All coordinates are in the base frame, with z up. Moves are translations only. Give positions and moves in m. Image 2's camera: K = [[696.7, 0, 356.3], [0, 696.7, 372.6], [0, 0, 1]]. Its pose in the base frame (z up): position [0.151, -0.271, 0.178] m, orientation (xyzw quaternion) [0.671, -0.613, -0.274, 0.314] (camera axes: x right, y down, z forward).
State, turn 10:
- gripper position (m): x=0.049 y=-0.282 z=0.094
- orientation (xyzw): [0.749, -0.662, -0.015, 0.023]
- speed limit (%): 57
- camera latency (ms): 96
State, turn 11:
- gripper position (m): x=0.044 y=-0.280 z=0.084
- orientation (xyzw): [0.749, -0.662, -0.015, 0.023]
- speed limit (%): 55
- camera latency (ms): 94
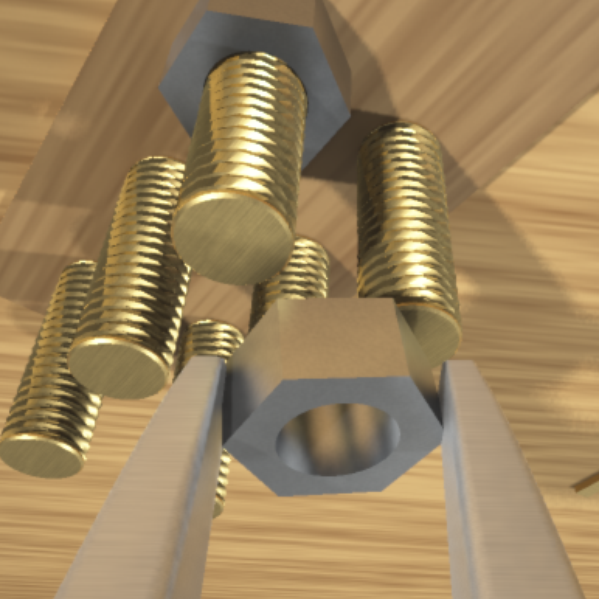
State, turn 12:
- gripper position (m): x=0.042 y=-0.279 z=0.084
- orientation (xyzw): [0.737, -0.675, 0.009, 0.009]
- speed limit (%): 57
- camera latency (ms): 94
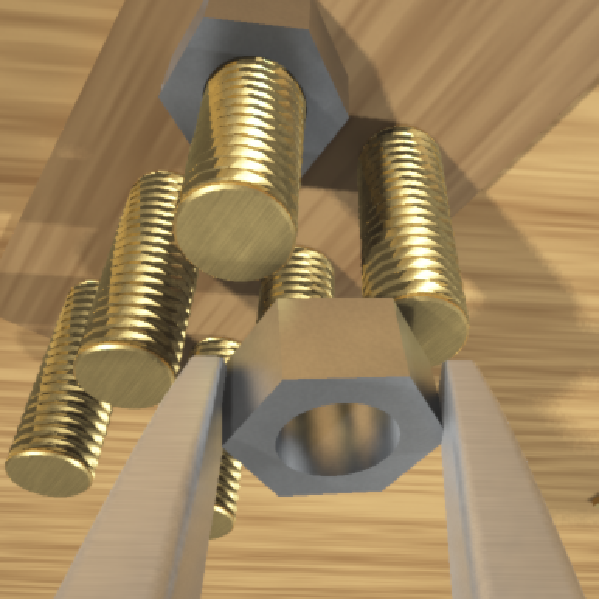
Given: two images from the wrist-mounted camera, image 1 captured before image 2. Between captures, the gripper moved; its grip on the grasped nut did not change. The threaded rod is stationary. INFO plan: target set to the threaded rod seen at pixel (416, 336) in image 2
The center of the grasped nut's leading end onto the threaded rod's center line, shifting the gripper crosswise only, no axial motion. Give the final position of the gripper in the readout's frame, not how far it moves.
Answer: x=0.044 y=-0.298 z=0.084

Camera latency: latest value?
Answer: 94 ms

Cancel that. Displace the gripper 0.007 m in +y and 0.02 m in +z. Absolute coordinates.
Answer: x=0.042 y=-0.272 z=0.104

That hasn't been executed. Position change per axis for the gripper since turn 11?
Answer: x=-0.002 y=0.001 z=0.000
